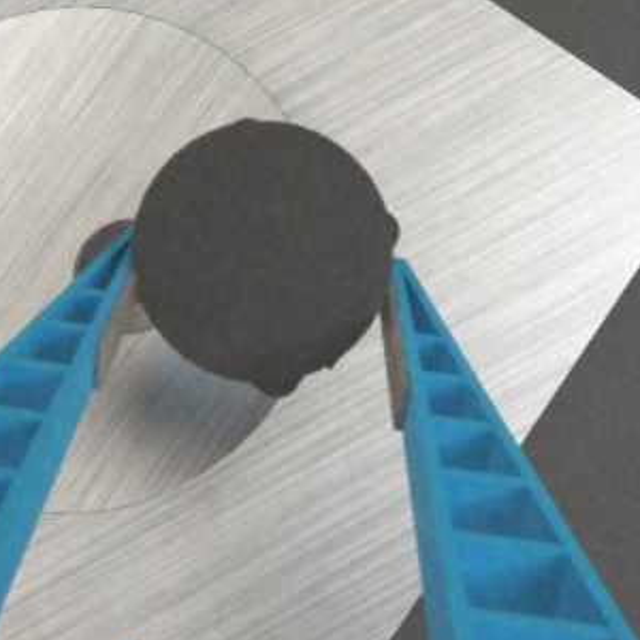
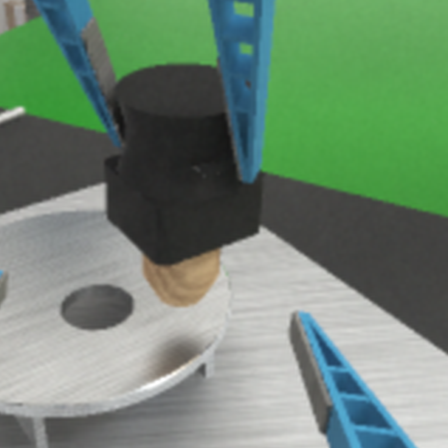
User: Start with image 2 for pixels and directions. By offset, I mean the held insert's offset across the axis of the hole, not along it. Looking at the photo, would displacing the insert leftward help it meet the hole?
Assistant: Yes
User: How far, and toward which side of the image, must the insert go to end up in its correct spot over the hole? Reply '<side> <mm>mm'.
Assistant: left 25mm
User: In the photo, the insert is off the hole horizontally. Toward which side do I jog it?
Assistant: The left side
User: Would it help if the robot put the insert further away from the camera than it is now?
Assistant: Yes
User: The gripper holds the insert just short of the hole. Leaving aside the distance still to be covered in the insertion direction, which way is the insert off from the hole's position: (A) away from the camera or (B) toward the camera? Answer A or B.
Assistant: B
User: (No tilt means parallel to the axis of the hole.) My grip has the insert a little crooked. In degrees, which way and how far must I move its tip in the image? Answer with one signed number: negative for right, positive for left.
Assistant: -1.7°
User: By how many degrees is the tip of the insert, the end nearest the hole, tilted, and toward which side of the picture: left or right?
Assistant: 1.7° to the left
